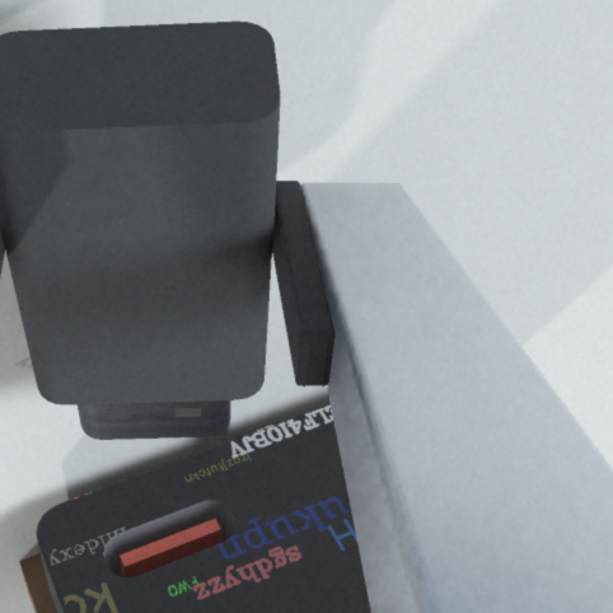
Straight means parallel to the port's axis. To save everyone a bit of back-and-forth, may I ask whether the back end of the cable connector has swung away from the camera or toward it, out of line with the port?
Toward
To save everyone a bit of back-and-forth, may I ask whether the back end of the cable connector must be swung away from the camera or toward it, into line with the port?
Away
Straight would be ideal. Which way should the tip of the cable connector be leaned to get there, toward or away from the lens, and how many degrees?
Toward the lens, 7°
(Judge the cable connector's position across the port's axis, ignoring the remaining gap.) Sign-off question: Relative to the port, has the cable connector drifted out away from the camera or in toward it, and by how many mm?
In toward the camera, 0.7 mm
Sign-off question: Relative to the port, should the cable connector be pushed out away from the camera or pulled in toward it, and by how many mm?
Out away from the camera, 0.7 mm
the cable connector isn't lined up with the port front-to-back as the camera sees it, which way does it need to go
back, away from the camera
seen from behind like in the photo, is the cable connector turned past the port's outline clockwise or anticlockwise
clockwise
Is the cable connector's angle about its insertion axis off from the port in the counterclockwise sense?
No.
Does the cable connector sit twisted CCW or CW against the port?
It sits twisted 22° CW.
